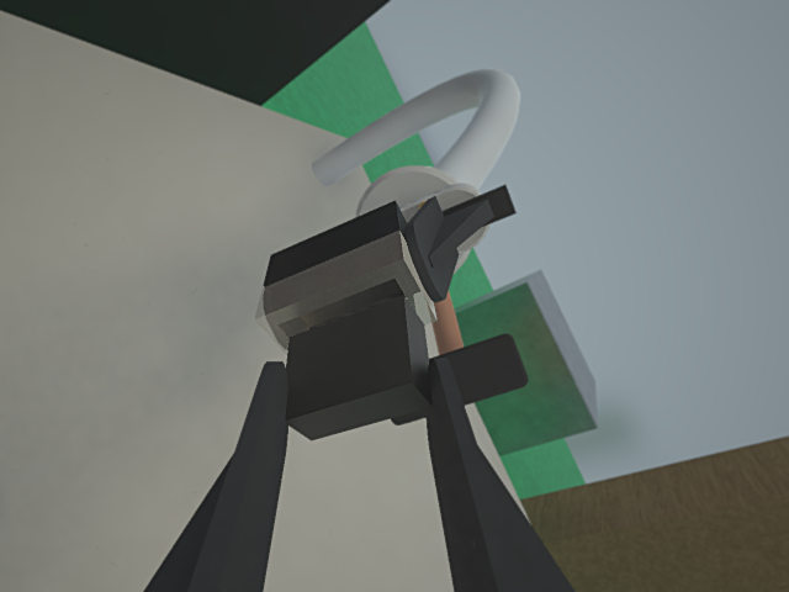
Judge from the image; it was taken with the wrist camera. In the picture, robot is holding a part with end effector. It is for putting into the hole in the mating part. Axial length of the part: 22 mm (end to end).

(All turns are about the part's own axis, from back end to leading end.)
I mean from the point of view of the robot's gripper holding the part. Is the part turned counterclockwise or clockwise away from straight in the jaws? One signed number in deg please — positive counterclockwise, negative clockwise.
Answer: +29
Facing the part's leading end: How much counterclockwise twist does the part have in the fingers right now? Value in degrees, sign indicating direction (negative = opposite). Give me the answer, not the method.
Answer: -29
